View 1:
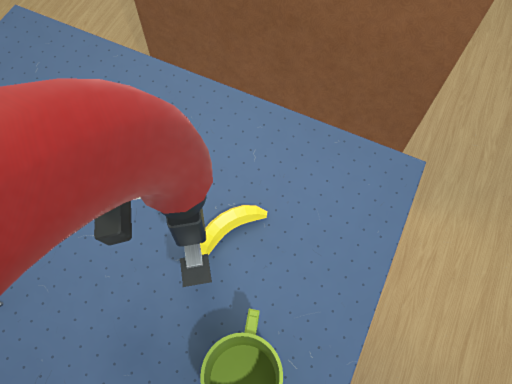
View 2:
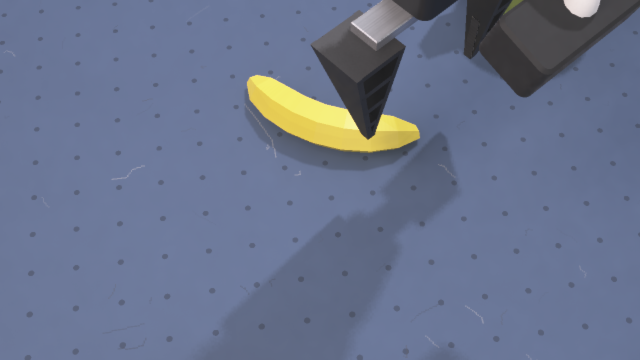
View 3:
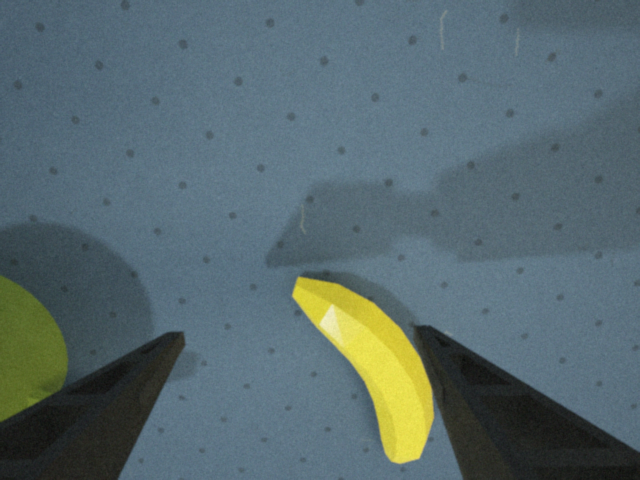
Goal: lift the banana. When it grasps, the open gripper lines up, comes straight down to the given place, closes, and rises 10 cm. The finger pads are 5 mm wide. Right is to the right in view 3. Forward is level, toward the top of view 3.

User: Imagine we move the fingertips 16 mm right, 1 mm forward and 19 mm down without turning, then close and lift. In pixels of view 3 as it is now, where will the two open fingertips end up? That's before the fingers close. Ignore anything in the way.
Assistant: (244, 307) and (443, 302)

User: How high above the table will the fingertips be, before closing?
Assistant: 26 mm

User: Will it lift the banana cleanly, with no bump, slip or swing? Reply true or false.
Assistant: false
